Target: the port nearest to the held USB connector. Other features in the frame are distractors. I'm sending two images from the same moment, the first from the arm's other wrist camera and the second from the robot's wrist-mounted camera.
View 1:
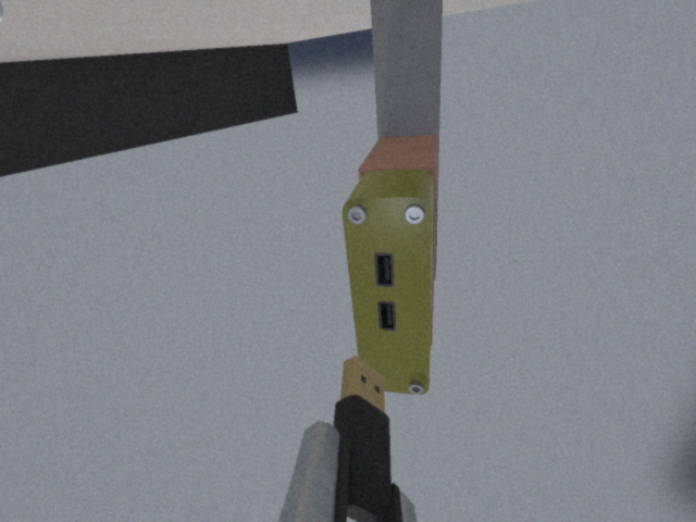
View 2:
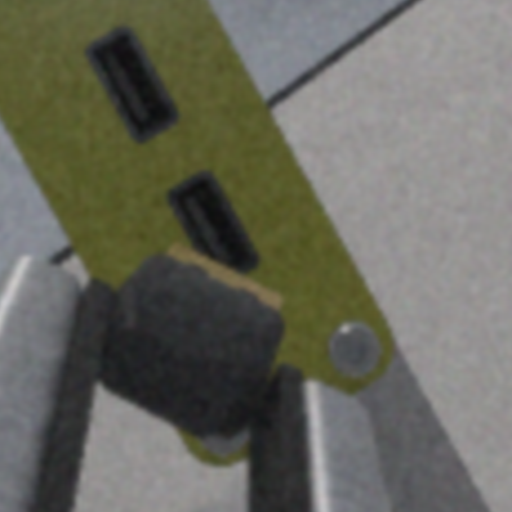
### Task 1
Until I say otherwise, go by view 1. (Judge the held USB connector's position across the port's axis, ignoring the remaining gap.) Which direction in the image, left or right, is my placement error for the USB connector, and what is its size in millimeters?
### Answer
Right, 1.3 mm
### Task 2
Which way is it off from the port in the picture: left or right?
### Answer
Right
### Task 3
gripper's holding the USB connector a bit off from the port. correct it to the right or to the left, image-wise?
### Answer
to the left
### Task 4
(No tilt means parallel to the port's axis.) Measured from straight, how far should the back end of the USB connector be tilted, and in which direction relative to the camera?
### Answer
6°, toward the camera
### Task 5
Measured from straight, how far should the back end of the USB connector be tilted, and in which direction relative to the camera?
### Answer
6°, toward the camera
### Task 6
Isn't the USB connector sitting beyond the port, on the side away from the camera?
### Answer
Yes
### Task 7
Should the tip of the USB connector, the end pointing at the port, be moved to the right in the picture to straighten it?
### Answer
Yes
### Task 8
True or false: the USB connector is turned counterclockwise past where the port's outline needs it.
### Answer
True
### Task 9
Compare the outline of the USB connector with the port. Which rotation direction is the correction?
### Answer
Clockwise
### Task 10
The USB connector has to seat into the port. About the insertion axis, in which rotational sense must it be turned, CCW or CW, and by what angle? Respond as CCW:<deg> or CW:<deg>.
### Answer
CW:36
